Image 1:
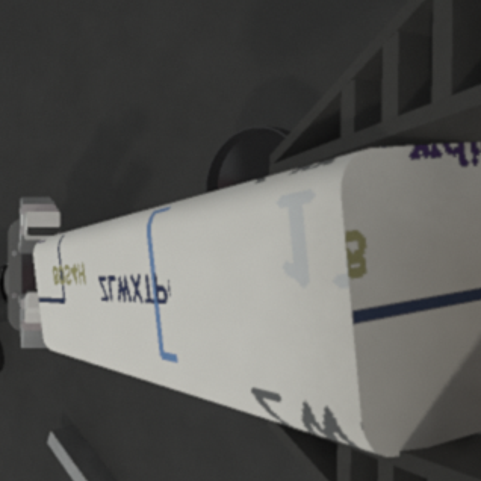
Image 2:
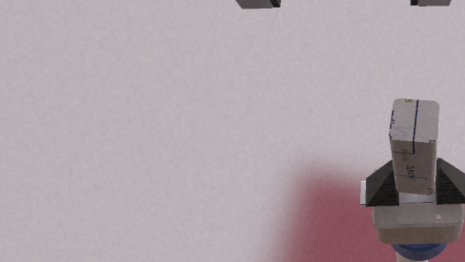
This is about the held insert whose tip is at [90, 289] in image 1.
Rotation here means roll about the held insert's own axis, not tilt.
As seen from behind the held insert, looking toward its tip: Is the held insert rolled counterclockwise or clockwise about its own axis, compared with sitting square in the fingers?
Counterclockwise
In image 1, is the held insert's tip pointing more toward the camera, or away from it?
Away
